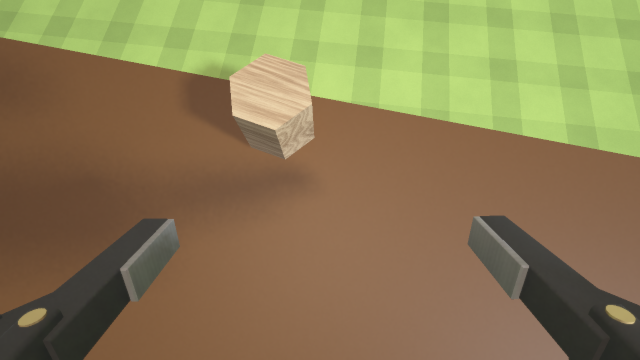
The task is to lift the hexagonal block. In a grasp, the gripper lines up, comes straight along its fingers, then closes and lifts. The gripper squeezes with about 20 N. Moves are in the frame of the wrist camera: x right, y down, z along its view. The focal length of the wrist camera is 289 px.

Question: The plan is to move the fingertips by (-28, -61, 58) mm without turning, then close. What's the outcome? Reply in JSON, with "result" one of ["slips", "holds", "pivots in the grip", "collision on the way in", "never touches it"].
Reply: {"result": "holds"}
